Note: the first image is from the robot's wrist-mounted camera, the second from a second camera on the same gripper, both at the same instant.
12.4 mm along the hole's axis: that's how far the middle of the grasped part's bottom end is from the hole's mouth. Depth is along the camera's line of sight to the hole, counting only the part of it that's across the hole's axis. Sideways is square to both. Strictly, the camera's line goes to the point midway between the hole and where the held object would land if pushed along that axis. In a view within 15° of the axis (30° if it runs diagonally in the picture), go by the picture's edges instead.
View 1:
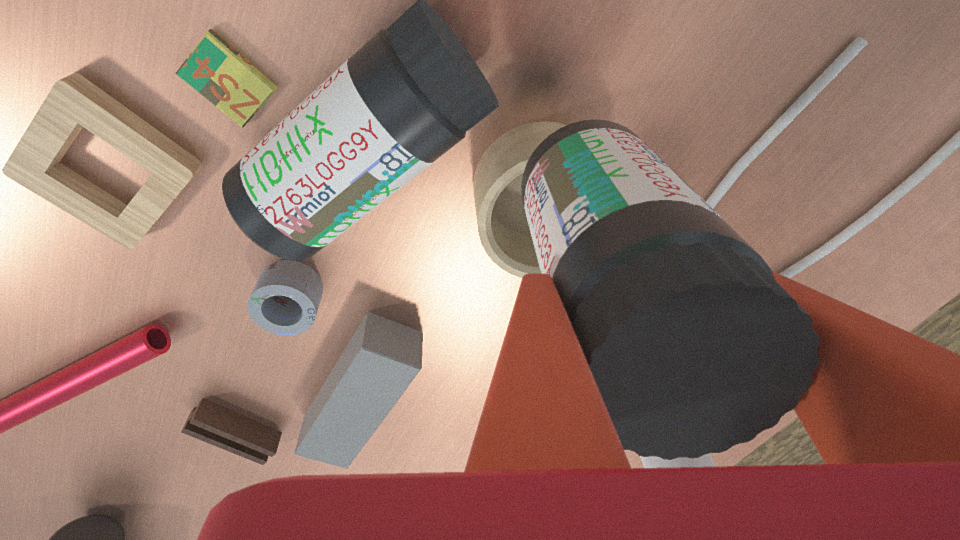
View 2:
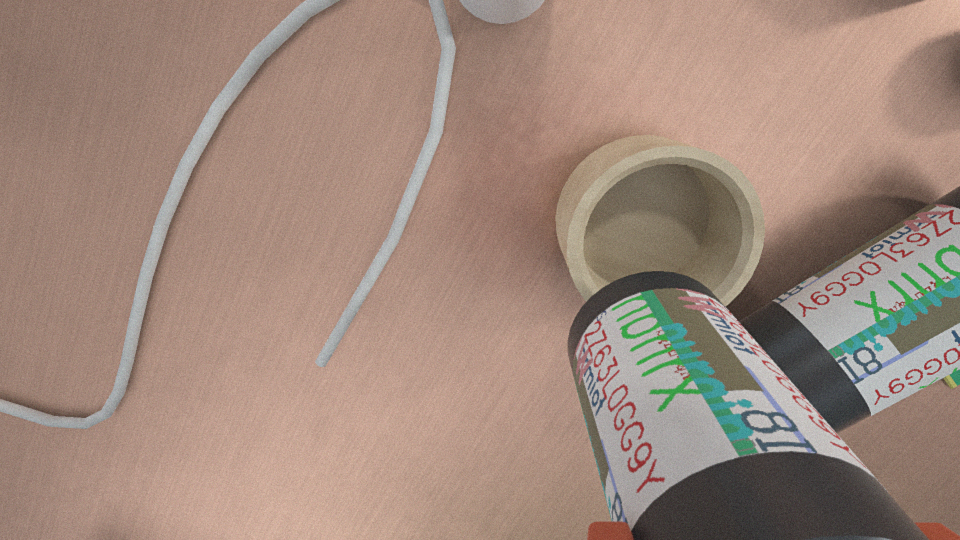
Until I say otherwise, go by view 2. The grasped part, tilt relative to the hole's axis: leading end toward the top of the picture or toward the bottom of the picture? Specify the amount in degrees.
5 deg up

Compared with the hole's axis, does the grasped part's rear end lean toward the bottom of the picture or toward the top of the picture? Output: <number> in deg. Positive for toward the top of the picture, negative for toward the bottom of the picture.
-5

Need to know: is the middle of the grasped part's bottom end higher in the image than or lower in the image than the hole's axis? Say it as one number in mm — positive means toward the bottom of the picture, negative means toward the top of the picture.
21

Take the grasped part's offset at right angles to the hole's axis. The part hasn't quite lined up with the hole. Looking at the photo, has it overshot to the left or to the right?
It has overshot to the left.

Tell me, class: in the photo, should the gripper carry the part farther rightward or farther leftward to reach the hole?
It should carry it farther rightward.

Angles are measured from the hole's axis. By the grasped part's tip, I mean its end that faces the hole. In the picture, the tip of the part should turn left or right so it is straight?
right
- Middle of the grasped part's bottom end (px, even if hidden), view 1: (585, 183)
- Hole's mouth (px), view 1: (551, 222)
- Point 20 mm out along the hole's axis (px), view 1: (562, 255)
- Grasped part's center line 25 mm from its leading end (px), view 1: (605, 218)
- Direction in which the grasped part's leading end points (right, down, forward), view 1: [-0.02, -0.51, 0.86]
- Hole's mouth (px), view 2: (664, 244)
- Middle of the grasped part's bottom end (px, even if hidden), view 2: (644, 337)
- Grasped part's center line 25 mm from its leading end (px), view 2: (678, 402)
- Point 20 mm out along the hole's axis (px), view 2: (691, 270)
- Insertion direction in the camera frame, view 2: [0.05, -0.33, 0.94]
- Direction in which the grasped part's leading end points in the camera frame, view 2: [0.01, -0.42, 0.91]
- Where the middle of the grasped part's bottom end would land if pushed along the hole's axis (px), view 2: (632, 317)
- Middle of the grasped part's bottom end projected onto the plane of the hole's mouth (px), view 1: (576, 165)

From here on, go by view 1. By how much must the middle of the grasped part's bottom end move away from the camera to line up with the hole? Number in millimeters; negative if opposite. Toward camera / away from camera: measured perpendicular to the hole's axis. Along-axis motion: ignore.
16
